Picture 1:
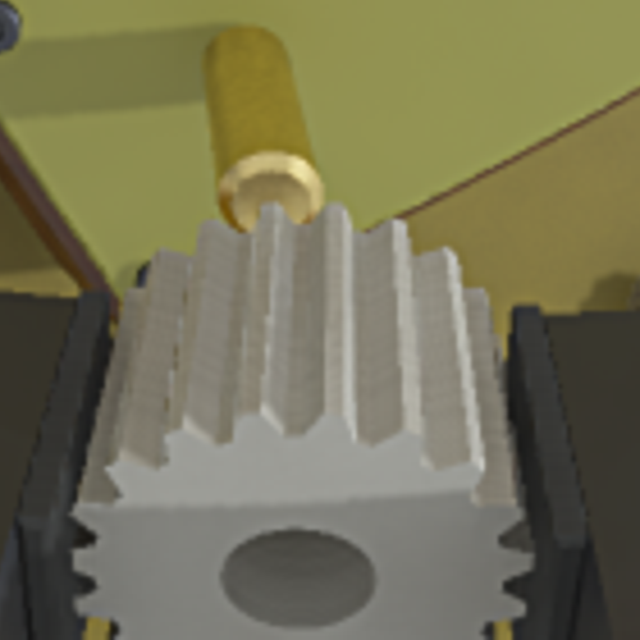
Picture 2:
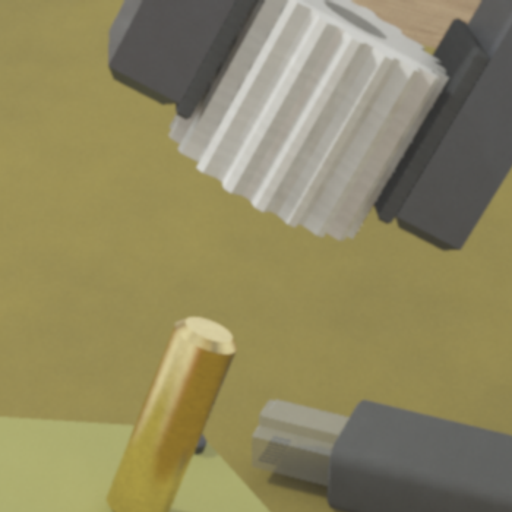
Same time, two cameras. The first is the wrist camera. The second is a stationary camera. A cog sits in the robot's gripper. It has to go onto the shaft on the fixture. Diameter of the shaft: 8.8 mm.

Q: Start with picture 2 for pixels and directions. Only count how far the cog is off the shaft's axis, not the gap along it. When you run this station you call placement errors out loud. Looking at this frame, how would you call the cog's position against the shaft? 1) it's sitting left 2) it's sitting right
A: 1
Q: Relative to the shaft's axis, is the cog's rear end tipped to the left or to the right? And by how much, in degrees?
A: 7° right
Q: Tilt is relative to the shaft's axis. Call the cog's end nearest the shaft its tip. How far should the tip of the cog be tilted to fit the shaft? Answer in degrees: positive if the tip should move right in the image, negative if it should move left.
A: +7°
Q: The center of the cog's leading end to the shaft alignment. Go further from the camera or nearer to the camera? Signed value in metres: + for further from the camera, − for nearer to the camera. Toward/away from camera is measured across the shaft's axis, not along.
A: -0.0009
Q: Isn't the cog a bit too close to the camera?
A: No
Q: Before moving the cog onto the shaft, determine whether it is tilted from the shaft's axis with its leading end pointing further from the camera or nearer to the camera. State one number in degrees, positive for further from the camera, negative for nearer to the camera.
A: -2
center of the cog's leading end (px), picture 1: (306, 358)
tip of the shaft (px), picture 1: (271, 203)
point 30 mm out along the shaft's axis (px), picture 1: (314, 421)
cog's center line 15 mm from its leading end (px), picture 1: (301, 491)
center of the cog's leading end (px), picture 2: (263, 180)
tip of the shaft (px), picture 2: (209, 329)
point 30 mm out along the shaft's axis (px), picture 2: (293, 121)
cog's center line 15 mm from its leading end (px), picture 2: (321, 78)
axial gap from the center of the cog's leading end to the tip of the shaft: 0.0212 m
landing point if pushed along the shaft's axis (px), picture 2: (205, 325)
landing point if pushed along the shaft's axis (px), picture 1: (277, 213)
